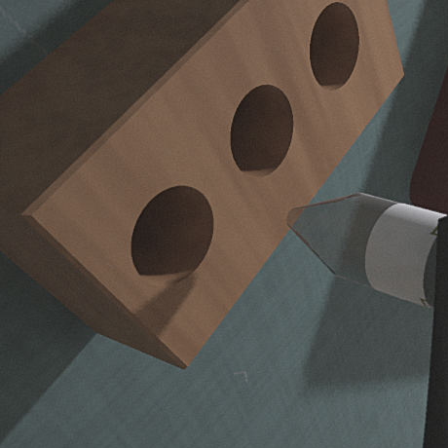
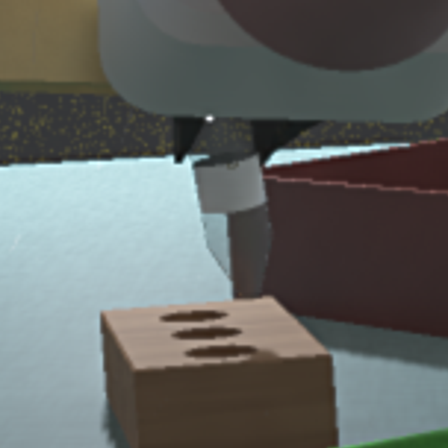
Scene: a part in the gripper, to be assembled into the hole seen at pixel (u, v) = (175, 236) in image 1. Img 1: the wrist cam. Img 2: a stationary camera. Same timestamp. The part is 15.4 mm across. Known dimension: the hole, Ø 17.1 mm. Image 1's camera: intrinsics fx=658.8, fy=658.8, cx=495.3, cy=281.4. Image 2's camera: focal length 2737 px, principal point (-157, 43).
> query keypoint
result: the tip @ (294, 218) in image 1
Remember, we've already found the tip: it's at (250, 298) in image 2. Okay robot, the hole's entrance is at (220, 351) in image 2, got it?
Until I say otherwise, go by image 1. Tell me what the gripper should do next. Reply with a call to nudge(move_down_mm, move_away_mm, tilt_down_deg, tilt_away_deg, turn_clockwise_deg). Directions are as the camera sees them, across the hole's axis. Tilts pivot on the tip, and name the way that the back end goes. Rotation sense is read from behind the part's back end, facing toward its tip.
nudge(9.5, -16.0, 1, 7, 0)
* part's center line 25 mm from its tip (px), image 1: (406, 251)
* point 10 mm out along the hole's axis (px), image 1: (224, 253)
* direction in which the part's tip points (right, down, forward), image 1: [-0.88, -0.27, 0.40]
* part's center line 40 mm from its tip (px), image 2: (219, 132)
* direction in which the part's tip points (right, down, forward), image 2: [0.20, 0.97, 0.11]
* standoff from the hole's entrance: 9.2 mm
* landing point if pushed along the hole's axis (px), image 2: (253, 336)
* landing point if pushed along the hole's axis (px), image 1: (253, 205)
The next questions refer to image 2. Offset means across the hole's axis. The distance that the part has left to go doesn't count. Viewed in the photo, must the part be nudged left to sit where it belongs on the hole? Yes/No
Yes
